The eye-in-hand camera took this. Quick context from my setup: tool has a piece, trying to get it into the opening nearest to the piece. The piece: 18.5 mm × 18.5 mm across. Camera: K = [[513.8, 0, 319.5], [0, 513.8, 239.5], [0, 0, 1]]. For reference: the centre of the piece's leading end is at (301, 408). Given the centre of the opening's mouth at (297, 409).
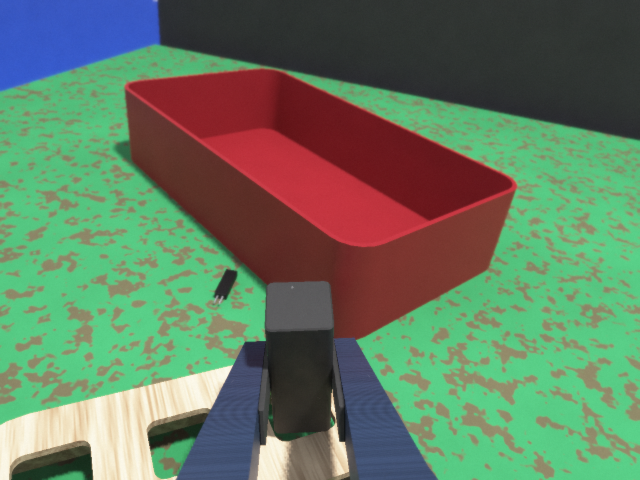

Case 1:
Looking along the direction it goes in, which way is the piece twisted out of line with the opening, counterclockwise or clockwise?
It's twisted 20° clockwise out of line.
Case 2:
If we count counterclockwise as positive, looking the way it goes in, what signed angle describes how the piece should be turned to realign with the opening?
20°
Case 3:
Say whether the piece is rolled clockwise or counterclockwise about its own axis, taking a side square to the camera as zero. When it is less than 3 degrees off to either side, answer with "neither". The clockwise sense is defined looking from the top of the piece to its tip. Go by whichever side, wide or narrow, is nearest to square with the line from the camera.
neither
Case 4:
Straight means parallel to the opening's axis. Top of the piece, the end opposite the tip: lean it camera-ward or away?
Away
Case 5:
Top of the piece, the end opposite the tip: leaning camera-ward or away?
Camera-ward
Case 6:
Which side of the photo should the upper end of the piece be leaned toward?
The right.
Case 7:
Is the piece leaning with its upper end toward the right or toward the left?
Its upper end is leaning toward the left.
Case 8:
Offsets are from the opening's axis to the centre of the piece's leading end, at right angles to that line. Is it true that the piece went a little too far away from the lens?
No
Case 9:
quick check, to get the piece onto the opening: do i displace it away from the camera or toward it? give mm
away from the camera, 2.8 mm
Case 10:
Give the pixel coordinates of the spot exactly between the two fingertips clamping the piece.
(300, 352)
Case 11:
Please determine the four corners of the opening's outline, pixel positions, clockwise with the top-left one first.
(257, 393), (314, 378), (339, 425), (278, 444)
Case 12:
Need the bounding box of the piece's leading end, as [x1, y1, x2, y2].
[275, 384, 329, 433]
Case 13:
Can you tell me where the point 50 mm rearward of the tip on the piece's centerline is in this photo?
(298, 305)
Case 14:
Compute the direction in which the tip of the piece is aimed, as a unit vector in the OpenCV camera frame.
[-0.01, 0.77, 0.63]
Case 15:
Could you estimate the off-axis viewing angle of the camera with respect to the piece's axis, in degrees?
33 degrees
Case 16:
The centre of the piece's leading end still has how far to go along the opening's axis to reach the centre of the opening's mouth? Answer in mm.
4.2 mm
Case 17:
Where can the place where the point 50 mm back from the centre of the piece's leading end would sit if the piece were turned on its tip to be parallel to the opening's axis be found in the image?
(317, 292)
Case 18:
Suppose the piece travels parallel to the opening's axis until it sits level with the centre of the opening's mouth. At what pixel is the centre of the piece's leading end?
(300, 416)
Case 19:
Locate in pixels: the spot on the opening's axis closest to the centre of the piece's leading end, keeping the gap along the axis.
(298, 400)
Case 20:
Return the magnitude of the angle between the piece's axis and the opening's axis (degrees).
9 degrees
